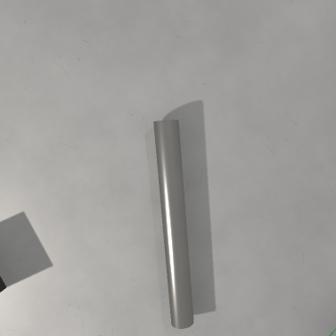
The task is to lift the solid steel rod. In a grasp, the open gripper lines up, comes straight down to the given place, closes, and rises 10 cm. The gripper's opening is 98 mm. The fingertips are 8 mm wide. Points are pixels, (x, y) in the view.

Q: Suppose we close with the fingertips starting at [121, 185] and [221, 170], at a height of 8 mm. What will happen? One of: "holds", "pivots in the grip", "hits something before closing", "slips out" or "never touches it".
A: pivots in the grip
